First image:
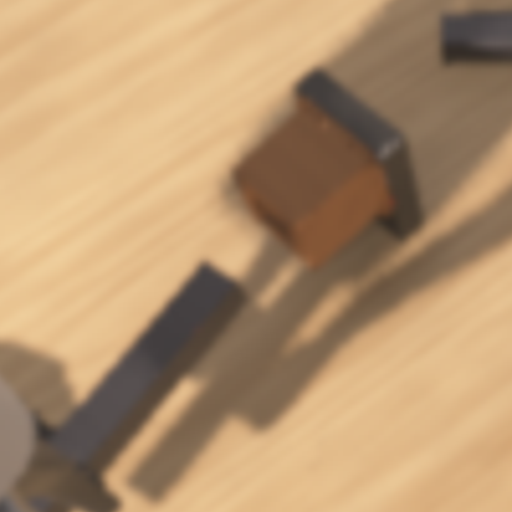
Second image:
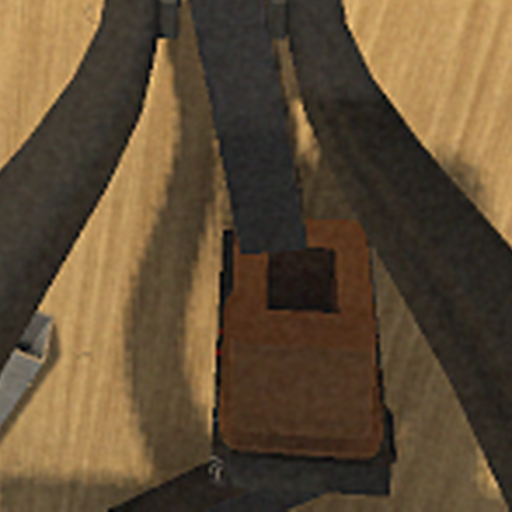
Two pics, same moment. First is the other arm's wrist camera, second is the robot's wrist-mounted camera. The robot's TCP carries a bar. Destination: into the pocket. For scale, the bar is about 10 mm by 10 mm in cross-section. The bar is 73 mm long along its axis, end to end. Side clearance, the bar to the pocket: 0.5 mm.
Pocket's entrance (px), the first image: (273, 221)
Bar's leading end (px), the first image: (226, 279)
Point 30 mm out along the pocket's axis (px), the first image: (168, 315)
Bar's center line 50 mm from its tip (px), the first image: (64, 472)
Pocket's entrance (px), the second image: (302, 278)
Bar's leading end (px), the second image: (272, 222)
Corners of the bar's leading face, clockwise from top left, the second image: (238, 197), (302, 190), (307, 248), (239, 255)
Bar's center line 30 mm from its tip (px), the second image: (243, 67)
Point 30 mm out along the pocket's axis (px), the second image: (307, 137)
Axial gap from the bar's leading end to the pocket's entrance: 17 mm
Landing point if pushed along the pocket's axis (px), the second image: (270, 298)
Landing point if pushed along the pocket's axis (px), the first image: (284, 227)

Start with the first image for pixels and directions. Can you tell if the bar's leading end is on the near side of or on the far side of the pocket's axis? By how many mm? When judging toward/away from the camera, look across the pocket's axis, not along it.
Near side, 6 mm

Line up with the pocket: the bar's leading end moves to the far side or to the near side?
Far side

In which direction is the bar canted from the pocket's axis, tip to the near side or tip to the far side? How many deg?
Far side, 4 degrees

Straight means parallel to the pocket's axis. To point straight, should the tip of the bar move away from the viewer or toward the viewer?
toward

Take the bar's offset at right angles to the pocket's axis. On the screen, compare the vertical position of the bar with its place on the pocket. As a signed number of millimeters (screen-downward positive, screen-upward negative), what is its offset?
+3 mm

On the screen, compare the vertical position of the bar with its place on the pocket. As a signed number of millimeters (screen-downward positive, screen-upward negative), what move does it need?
-3 mm

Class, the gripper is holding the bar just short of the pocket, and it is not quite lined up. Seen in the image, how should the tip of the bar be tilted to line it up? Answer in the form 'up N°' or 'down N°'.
down 7°

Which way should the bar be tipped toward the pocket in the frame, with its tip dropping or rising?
dropping

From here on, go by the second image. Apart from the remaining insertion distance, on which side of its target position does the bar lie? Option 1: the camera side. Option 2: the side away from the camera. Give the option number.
1

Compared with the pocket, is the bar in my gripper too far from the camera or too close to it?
It's too close to the camera.
